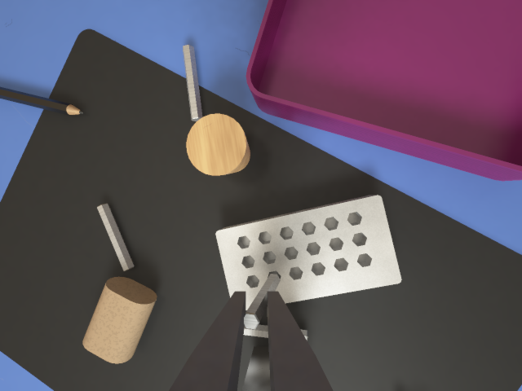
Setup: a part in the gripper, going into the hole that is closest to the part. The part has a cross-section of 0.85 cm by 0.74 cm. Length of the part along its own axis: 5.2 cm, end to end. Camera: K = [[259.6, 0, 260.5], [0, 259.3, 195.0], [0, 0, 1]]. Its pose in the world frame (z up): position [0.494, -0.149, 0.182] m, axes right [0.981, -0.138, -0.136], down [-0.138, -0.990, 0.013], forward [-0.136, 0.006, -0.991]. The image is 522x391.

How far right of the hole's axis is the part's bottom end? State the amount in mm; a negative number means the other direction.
0.3

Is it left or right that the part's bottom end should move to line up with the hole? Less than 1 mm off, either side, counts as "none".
none

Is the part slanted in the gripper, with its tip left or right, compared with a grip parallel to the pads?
Right

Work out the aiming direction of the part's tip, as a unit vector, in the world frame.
[0.12, 0.02, -0.99]

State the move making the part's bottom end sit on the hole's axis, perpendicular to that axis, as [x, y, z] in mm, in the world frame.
[0.0, 0.7, 0.0]

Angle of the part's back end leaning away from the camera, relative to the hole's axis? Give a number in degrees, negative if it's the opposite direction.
3

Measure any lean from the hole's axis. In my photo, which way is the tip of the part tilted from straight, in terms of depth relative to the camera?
Toward the camera

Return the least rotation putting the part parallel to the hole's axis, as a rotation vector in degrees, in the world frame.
[-1, 7, 0]

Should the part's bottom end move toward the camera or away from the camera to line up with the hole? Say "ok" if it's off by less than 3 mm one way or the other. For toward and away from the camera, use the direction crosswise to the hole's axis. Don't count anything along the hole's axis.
ok

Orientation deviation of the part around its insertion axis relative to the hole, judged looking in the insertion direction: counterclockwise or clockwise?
clockwise

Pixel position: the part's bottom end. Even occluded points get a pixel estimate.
[274, 279]

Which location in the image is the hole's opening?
[274, 277]

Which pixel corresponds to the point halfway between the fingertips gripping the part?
[256, 301]

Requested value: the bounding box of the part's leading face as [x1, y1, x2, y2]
[268, 274, 279, 284]

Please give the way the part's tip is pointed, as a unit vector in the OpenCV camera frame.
[0.25, -0.04, 0.97]

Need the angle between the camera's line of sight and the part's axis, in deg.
23

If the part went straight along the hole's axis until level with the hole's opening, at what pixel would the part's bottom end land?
[274, 278]

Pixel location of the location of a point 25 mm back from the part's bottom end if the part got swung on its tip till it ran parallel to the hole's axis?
[270, 294]
